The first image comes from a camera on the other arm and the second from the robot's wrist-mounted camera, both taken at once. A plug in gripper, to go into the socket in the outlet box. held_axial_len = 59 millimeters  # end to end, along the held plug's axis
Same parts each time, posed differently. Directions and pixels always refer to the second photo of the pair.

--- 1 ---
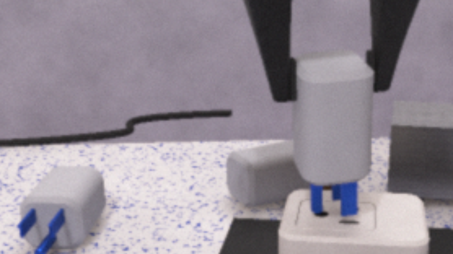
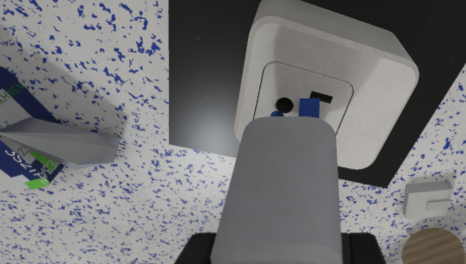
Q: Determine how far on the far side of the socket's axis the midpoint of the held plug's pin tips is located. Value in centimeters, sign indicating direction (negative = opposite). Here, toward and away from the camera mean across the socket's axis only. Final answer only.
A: 0.07
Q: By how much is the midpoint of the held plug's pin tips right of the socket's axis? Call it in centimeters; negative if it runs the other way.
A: -0.22
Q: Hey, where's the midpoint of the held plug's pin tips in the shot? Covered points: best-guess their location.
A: (294, 115)
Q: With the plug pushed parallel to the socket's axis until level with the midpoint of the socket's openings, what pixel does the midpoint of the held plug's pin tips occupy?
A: (295, 111)

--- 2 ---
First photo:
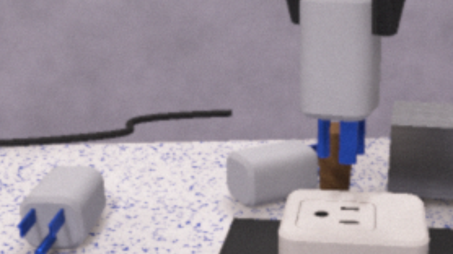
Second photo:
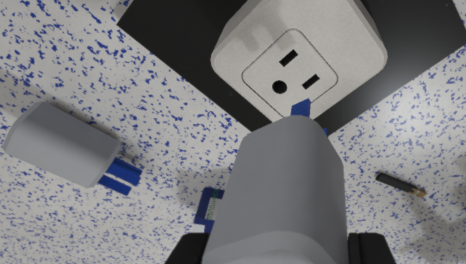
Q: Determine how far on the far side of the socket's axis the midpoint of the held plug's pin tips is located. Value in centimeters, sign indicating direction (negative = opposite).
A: 0.31
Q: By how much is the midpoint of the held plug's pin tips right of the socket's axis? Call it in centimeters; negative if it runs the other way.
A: 0.34
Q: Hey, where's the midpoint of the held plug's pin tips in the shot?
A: (297, 123)
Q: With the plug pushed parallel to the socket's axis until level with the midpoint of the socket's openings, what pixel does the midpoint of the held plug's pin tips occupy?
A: (298, 86)

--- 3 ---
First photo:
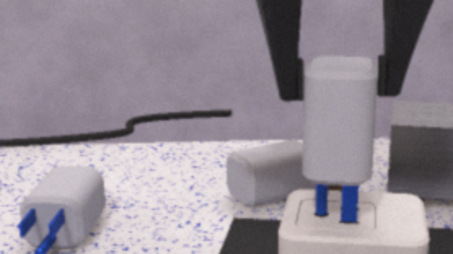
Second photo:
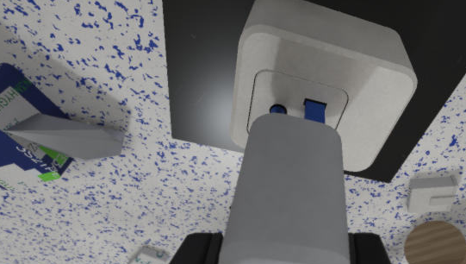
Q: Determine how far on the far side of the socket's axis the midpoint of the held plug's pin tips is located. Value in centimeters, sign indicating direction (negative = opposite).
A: -0.01
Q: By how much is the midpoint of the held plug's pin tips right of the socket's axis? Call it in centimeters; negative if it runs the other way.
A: -0.01
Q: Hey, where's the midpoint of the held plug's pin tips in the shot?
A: (295, 115)
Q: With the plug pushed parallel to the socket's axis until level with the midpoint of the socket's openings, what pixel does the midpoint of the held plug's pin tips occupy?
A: (295, 115)

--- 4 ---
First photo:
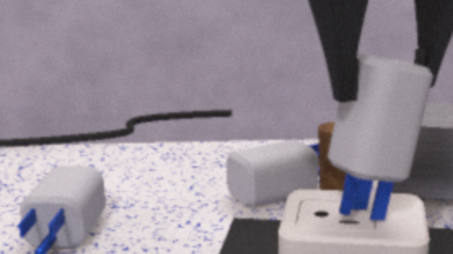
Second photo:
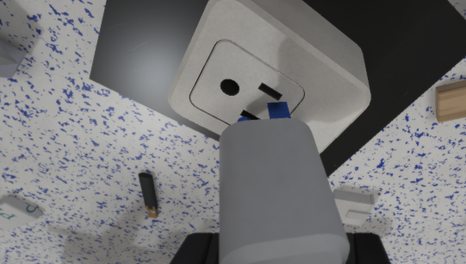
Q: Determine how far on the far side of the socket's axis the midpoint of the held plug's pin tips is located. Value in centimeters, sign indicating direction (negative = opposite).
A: 0.59
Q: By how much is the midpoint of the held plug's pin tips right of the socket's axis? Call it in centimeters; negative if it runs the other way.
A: 0.66
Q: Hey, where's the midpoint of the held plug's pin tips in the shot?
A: (262, 120)
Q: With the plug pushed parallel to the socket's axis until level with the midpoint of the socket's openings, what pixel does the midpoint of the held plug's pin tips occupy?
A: (262, 116)

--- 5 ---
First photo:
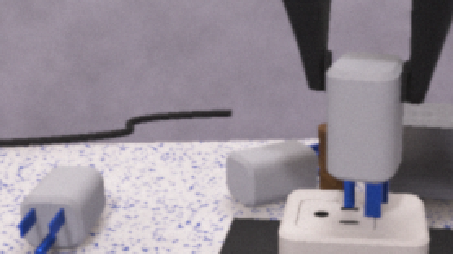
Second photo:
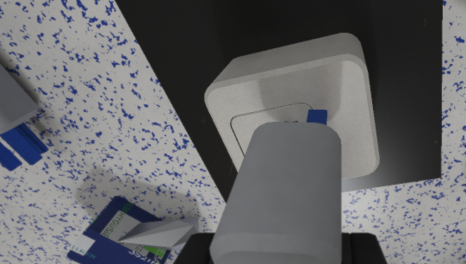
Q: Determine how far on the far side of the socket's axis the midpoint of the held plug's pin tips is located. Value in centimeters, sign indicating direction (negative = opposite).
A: -0.98
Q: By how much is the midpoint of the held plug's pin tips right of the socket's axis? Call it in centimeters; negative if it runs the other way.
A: 0.68
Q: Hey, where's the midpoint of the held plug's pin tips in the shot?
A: (303, 126)
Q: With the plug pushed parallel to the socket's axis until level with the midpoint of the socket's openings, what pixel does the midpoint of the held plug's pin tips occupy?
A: (303, 125)

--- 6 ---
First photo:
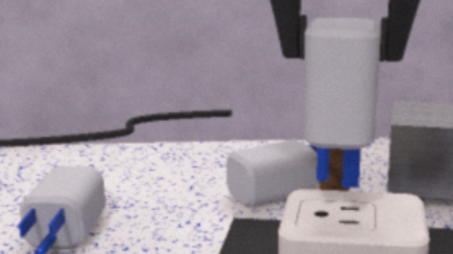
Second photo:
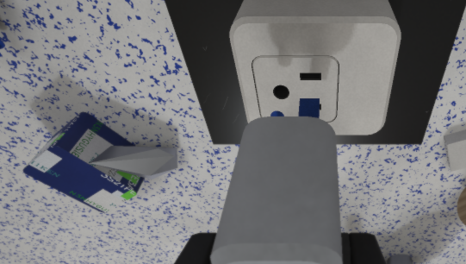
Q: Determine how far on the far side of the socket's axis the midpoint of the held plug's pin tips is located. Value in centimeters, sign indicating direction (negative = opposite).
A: 0.00
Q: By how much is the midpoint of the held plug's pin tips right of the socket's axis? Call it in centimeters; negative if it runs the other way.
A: 0.00
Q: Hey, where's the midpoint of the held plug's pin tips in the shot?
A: (294, 115)
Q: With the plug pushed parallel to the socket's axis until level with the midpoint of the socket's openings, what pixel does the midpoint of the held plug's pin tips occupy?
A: (297, 92)
